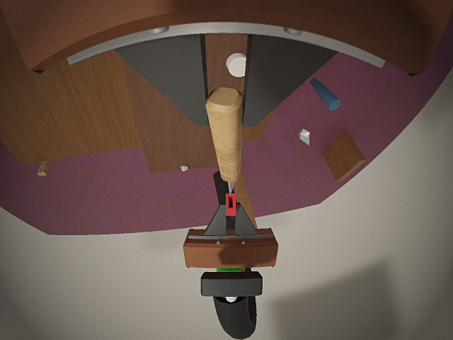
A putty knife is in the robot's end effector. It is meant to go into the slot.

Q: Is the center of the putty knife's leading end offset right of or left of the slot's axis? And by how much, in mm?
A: right, 1 mm

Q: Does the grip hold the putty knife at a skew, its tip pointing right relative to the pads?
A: yes

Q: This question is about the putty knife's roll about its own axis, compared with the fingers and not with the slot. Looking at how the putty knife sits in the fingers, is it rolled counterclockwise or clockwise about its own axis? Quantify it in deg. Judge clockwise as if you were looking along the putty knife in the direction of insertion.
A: Hard to tell from this view: somewhere between 36° clockwise and 8° clockwise. A closer look or another angle would help.

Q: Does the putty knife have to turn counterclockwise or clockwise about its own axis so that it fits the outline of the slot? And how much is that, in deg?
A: Hard to tell from this view: somewhere between 2° clockwise and 25° counterclockwise. A closer look or another angle would help.

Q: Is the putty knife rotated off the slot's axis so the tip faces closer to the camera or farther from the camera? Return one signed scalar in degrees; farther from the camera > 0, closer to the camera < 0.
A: 6

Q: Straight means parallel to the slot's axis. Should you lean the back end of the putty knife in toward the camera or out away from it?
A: away

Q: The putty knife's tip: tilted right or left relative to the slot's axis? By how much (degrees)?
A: right, 2°

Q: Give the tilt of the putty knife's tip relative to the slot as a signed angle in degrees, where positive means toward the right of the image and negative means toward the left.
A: +2°

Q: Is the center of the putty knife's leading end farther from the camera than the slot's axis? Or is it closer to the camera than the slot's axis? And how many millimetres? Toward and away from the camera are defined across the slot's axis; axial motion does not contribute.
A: closer, 2 mm

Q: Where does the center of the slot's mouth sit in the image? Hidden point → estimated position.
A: [230, 201]

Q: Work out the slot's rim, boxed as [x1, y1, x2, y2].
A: [228, 196, 232, 207]

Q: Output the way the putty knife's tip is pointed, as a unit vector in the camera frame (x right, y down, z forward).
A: [0.06, 0.36, 0.93]

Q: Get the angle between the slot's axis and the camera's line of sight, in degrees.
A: 20°

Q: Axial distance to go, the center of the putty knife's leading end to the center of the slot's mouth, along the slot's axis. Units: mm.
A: Unclear at this size: roughly 30 to 54 mm. A closer look would help.

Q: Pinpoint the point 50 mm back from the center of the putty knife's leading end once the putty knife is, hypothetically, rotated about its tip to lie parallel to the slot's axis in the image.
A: [233, 164]

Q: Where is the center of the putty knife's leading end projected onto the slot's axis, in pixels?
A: [231, 187]

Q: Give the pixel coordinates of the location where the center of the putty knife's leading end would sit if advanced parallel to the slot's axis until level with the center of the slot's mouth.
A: [231, 203]
